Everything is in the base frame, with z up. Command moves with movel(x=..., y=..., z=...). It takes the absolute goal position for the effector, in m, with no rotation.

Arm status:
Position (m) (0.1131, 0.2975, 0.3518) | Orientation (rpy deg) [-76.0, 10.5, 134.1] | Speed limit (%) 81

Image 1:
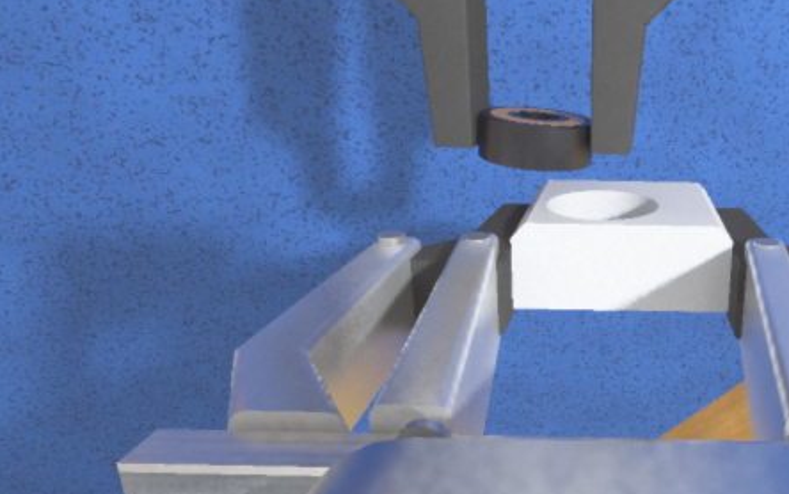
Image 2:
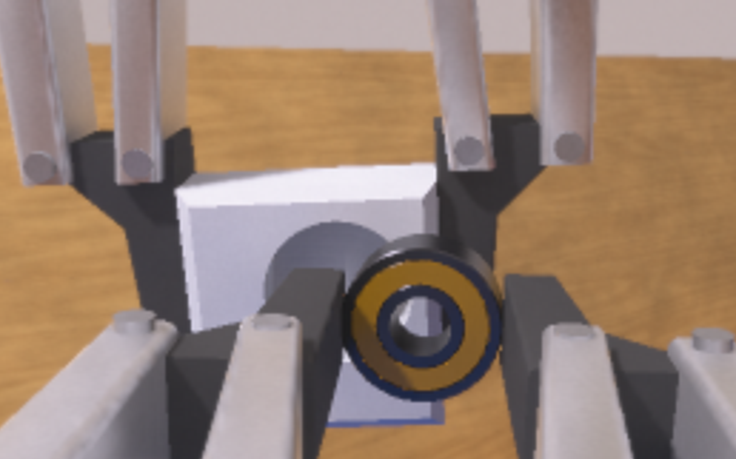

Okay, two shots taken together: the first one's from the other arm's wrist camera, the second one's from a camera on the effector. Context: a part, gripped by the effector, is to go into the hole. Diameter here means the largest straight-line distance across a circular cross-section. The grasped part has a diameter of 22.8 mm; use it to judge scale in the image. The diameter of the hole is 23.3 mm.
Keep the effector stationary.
movel(x=0.1131, y=0.2975, z=0.3518)
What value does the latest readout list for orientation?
[-76.0, 10.5, 134.1]
